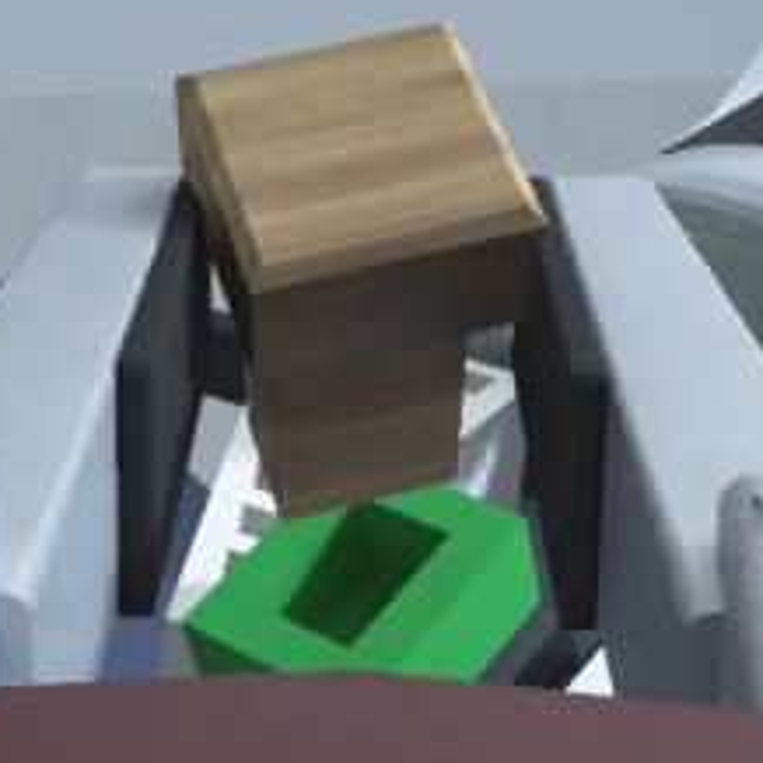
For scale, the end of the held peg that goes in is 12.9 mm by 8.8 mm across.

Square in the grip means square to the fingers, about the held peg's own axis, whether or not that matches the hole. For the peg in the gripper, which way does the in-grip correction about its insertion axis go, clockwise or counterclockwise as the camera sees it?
clockwise
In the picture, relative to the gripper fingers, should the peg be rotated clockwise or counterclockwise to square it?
It should be rotated clockwise.
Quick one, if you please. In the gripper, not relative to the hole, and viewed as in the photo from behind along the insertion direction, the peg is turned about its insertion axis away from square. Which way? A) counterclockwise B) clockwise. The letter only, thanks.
A
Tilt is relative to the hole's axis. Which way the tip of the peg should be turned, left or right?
It should be turned to the right.
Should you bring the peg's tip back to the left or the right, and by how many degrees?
The right, 8°
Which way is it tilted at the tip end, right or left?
left
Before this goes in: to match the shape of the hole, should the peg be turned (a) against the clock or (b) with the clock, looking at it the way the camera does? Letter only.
a
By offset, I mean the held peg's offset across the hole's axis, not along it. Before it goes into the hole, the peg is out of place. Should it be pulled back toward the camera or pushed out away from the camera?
Pushed out
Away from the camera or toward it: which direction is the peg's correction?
Away from the camera.
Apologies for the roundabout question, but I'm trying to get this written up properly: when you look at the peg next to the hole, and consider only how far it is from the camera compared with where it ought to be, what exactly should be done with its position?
Move it farther from the camera
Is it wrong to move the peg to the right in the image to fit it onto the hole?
Yes
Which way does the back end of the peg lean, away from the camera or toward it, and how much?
Toward the camera, 13 degrees.
